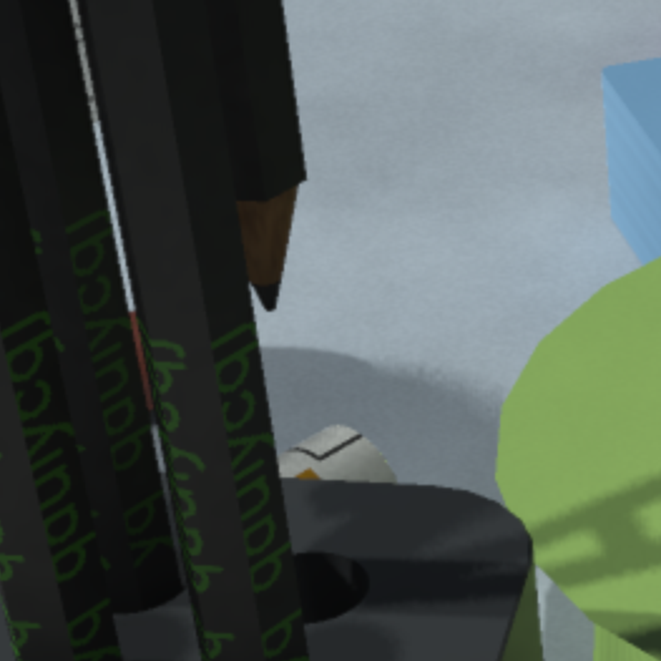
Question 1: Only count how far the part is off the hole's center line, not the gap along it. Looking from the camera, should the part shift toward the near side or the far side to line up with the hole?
Near side
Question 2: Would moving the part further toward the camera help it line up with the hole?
Yes
